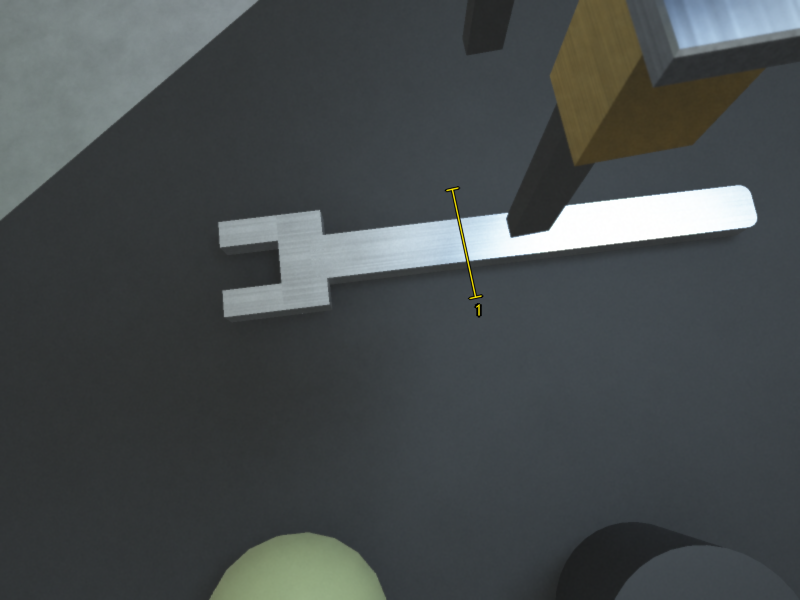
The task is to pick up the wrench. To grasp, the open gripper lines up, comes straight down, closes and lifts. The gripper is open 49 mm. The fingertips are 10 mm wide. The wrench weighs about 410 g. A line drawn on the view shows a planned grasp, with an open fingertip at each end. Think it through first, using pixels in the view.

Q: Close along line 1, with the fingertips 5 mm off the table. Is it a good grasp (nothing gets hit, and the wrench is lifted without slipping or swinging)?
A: Open fingertips: [452, 189] and [475, 297]
Way in: clear.
The fingers overlap it by 6 mm from their tips.
Width at the pads: 18 mm
Once gripped, the pads press on it head-on.
Weight: about 410 g
Center of mass: [463, 243], 0 mm horizontally from the middle of where it's gripped
The pads can hold that.
Answer: Yes
